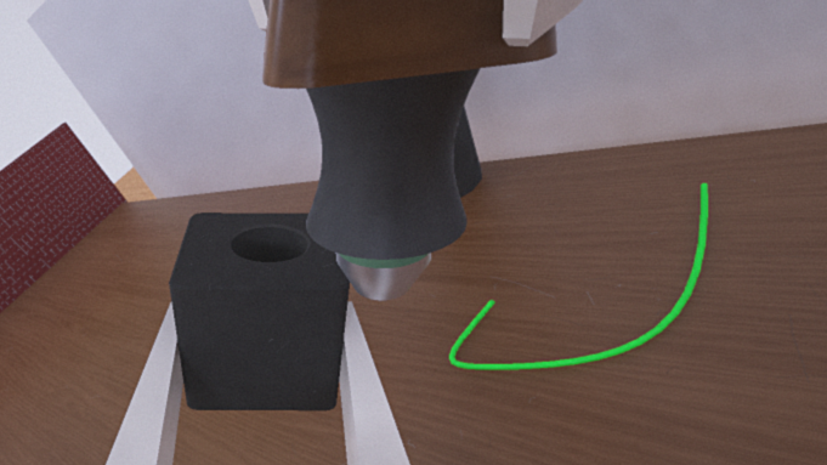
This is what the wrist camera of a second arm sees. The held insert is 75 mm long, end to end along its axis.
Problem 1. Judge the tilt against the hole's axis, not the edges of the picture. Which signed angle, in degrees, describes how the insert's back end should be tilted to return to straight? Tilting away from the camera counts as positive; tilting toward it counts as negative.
+1.7°
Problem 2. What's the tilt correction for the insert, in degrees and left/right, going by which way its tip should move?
6.1° left
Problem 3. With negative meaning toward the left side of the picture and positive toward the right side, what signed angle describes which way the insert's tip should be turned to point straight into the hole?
-6.1°
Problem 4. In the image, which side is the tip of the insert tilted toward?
Right
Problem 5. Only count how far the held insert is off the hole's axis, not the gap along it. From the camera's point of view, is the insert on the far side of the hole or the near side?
The near side
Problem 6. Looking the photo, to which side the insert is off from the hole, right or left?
Right
